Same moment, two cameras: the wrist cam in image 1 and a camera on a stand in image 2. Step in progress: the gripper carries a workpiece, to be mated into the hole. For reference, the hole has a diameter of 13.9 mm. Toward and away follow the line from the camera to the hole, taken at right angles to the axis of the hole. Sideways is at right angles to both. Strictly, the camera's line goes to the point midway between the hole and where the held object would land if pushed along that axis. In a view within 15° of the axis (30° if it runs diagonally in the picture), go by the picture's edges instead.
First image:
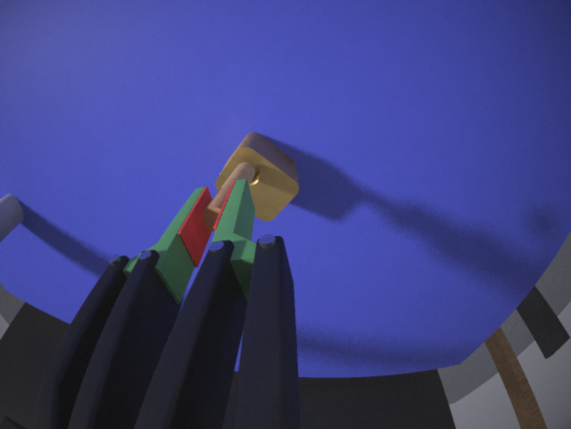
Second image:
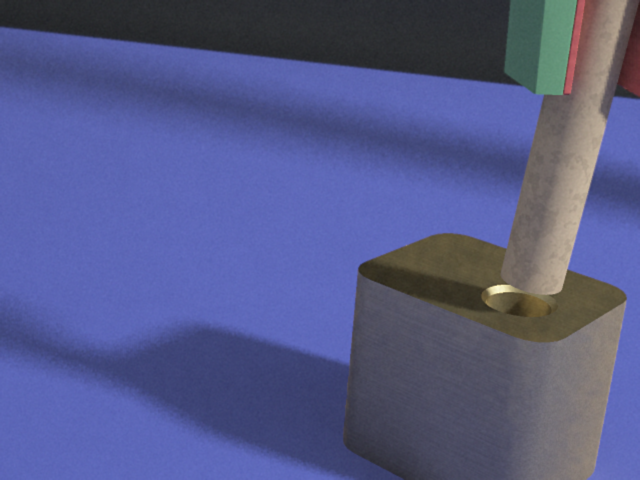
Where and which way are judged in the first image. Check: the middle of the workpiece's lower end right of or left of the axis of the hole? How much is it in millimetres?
Left, 2.6 mm
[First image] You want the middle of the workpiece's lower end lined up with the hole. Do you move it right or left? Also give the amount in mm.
Right, 2.6 mm
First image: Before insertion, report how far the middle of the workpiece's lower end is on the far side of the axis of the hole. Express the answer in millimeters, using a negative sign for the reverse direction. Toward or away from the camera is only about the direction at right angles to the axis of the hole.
-4.4
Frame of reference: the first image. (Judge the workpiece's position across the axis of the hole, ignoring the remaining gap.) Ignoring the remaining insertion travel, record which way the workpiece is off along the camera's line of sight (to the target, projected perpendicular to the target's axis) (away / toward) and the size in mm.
Toward, 4.4 mm
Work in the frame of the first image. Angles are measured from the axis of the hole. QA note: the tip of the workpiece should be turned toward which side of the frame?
Left
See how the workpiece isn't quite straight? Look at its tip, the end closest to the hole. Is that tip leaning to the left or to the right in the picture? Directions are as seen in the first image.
Right
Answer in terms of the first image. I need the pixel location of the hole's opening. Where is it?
[248, 174]
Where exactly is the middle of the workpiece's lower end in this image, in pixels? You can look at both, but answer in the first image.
[245, 171]
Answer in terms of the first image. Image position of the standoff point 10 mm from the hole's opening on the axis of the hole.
[246, 180]
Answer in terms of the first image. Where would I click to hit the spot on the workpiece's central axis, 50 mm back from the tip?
[222, 208]
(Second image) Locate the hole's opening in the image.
[519, 300]
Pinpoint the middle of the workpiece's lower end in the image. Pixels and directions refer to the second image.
[531, 280]
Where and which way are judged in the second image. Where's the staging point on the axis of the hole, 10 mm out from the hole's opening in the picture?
[525, 257]
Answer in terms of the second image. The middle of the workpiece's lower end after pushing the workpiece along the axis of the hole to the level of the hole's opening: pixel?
[526, 310]
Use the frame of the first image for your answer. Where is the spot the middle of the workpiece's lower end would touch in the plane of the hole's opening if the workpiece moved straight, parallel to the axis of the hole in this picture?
[247, 167]
